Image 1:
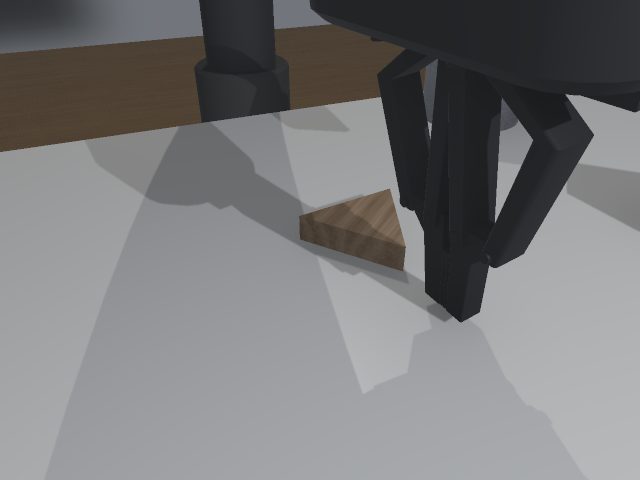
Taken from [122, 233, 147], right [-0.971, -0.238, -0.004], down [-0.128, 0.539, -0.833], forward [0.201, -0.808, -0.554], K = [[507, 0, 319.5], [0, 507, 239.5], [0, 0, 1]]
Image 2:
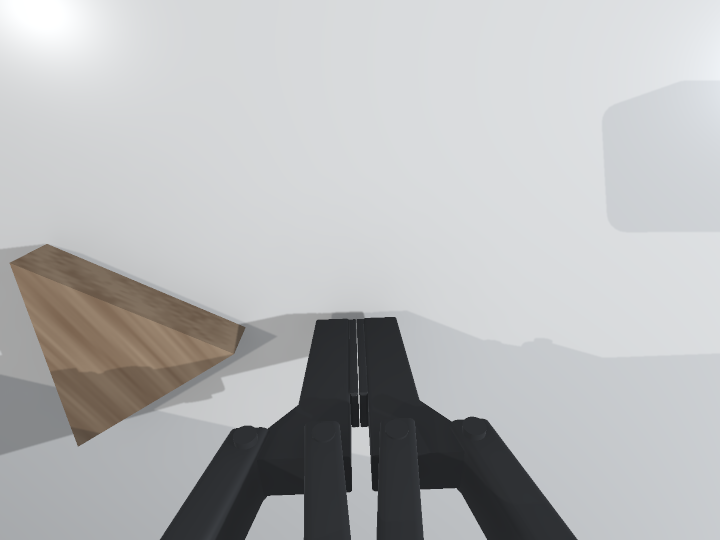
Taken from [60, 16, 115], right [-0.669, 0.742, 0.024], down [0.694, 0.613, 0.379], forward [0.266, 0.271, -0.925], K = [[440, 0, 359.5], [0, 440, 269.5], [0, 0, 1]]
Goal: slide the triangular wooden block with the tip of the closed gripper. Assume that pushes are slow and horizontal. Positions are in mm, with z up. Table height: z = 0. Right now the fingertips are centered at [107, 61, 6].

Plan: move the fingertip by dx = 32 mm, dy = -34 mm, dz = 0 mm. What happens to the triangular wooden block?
It slides along with almost no turn.

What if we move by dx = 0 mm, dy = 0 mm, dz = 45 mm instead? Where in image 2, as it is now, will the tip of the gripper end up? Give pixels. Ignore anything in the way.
[360, 453]
